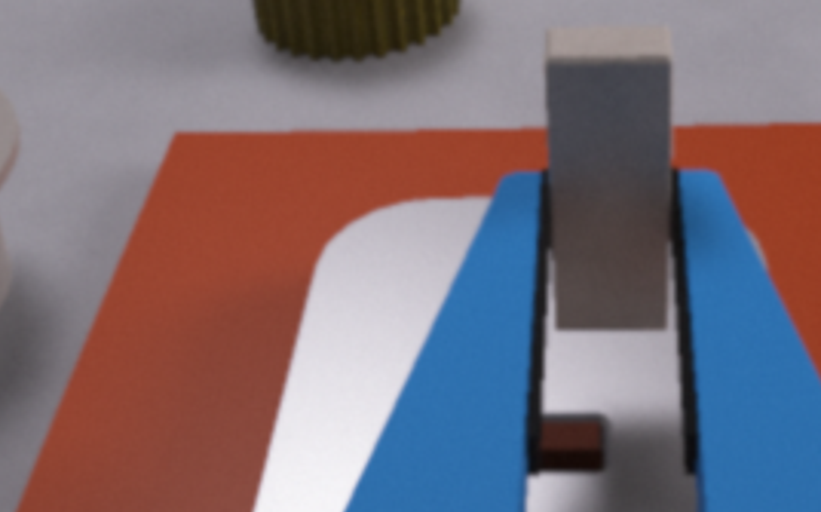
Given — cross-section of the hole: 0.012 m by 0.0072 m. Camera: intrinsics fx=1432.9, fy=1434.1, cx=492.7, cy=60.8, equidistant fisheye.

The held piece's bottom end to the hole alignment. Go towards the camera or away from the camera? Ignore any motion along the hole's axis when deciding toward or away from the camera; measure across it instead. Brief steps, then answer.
Tip at (611, 313), hole at (543, 442)
Gap along the axis ≈ 10.4 mm
Pushed straight in, it lands at (612, 390)
Its miss has a component of 50.4 px away from the camera
Scale that way ≈ 6.97 px/mm
Offset = 50.4 / 6.97 = 7.2 mm
Final answer: Towards

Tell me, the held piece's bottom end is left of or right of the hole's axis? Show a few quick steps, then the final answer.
Tip at (611, 313), hole at (543, 442)
Gap along the axis ≈ 10.4 mm
Pushed straight in, it lands at (612, 390)
Its miss has a component of 70.6 px right
Scale that way ≈ 9.98 px/mm
Offset = 70.6 / 9.98 = 7.1 mm
Final answer: Right

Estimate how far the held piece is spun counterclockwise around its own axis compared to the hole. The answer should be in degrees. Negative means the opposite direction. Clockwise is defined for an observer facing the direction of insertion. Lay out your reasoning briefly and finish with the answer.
Across its tip, its midline runs from (559, 314) to (663, 313)
Matched to the hole, that would run from (559, 314) to (663, 313)
So it's rolled about 0°
Final answer: 0

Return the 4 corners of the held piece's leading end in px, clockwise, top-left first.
(560, 296), (662, 295), (664, 330), (558, 332)

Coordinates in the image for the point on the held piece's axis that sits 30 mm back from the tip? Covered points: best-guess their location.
(608, 47)

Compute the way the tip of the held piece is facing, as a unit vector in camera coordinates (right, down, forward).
[0.06, 0.86, 0.51]
